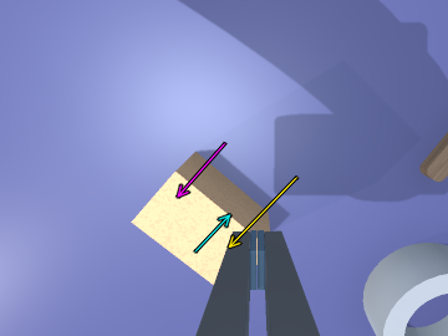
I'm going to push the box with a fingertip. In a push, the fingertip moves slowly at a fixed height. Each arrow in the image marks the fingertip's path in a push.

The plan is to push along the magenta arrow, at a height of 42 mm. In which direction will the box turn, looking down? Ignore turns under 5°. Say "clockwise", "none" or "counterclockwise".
counterclockwise
